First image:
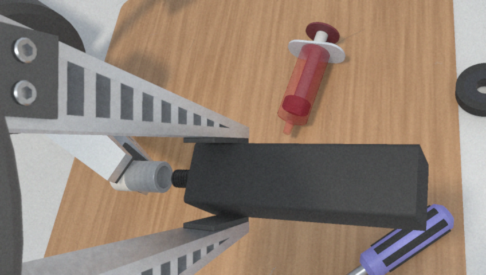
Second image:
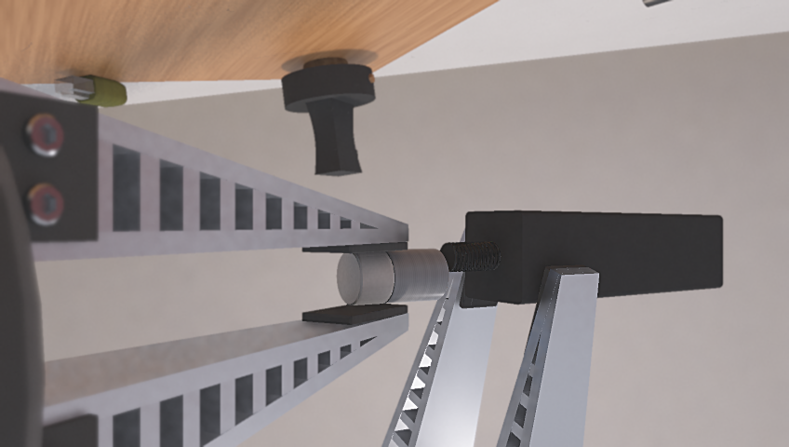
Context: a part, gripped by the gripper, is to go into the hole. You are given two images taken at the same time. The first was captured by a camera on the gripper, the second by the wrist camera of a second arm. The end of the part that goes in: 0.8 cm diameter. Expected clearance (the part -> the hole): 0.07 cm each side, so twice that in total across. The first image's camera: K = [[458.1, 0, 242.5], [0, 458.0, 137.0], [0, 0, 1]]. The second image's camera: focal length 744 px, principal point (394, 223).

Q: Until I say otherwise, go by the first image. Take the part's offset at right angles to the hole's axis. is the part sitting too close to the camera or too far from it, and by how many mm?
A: too far from the camera, 4.4 mm
